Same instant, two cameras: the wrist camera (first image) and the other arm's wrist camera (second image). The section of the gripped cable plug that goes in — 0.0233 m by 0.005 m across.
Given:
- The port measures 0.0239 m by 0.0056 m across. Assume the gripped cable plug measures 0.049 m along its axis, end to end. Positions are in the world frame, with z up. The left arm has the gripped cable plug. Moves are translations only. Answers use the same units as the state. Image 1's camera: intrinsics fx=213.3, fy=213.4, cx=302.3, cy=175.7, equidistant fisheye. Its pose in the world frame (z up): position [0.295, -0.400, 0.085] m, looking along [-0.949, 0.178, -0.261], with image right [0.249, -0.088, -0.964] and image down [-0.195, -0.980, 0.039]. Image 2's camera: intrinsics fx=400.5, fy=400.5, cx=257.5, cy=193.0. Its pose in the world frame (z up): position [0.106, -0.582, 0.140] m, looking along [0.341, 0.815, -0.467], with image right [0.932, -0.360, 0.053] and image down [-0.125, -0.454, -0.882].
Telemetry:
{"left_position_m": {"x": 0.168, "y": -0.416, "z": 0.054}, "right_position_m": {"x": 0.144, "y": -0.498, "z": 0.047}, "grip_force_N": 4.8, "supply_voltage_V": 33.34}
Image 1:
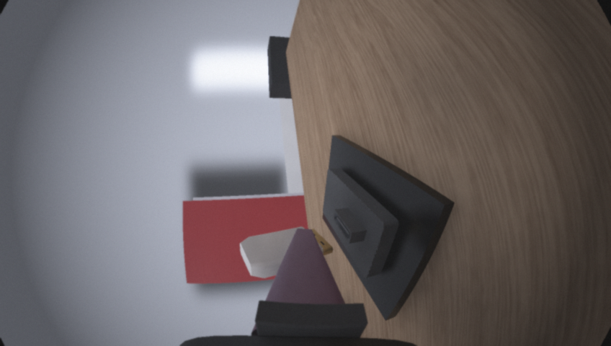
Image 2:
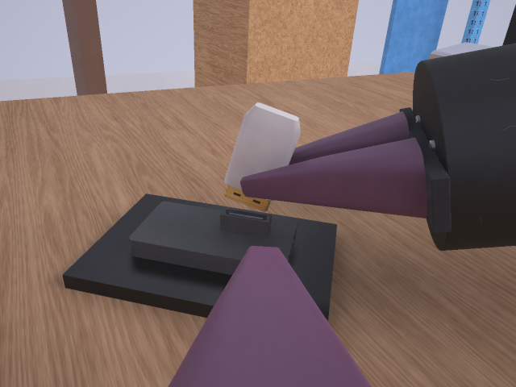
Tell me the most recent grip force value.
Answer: 4.8 N
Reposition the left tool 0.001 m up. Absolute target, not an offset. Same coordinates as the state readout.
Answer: {"x": 0.168, "y": -0.416, "z": 0.055}
